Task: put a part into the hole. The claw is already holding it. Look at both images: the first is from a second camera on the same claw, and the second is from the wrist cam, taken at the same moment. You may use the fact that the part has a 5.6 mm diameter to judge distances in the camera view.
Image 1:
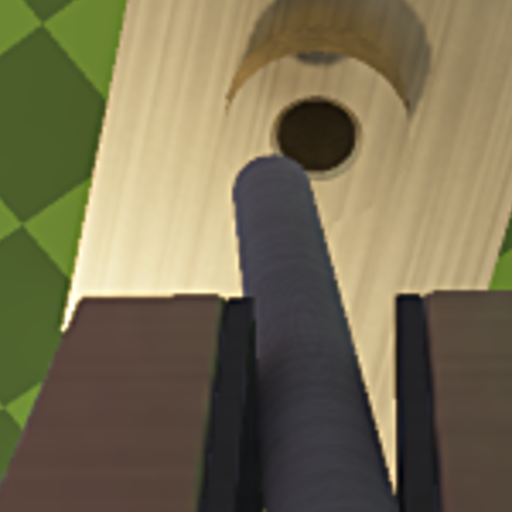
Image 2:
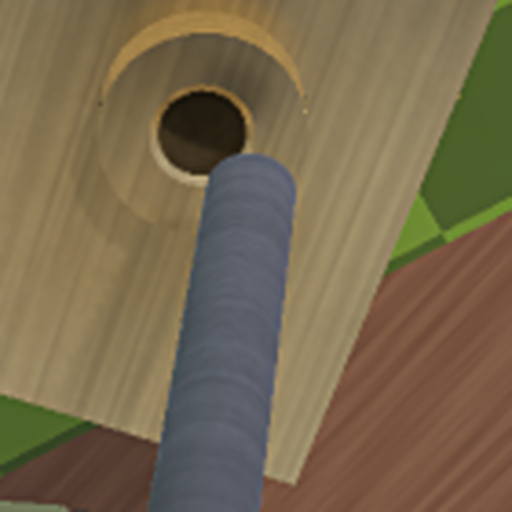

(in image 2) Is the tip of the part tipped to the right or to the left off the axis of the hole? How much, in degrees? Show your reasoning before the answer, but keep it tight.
Tip at (250,192)
20 mm back along its center line: (223,379)
If it were straight, that would be at (261,317)
The difference has a component of 41.0 px to the left
At about 18.78 px/mm, that's 41.0 / 18.78 = 2.2 mm
Its back end leans asin(2.2 / 20) = 6° that way, so its tip points to the right
So: 6° right
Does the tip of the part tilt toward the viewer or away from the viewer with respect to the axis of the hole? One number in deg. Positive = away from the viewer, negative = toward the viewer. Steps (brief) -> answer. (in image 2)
Tip at (250,192)
20 mm back along its center line: (223,379)
If it were straight, that would be at (261,317)
The difference has a component of 63.3 px away from the viewer
At about 17.1 px/mm, that's 63.3 / 17.1 = 3.7 mm
Its back end leans asin(3.7 / 20) = 11° that way, so its tip points toward the viewer
So: -11
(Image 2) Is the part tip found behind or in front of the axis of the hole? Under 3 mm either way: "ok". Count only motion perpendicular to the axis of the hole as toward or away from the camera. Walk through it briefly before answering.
Image 2: tip at (250,192), hole at (202,135)
Image 1: tip at (272,193), hole at (316,139)
Let g be the gap along the axis, d the offset away from image 2's camera, and s the offset to the right in image 2
s ≈ 2.9 mm
In image 2 it looks 3.6 mm out along the axis: 0.31 g + 0.95 d - 0.03 s = 3.6
In image 1 it looks 3.8 mm out along the axis: 0.4 g - 0.9 d + 0.18 s = 3.8
Solving: g = 9.8 mm, d = 0.7 mm
So: ok
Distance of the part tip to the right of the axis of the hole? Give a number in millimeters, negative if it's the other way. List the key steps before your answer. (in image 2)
Tip at (250,192), hole at (202,135)
Gap along the axis ≈ 9.9 mm
Pushed straight in, it lands at (246,142)
Its miss has a component of 44.1 px to the right
Scale that way ≈ 15.38 px/mm
Offset = 44.1 / 15.38 = 2.9 mm
So: 2.9
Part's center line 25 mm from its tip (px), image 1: (290,293)
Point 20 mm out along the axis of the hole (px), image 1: (312,261)
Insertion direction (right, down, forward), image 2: [0.09, -0.44, 0.89]
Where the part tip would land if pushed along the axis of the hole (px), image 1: (276,136)
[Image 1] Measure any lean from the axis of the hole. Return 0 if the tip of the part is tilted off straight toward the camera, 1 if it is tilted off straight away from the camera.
1
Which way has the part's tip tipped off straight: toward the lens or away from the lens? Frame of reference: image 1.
Away from the lens, by 12°.
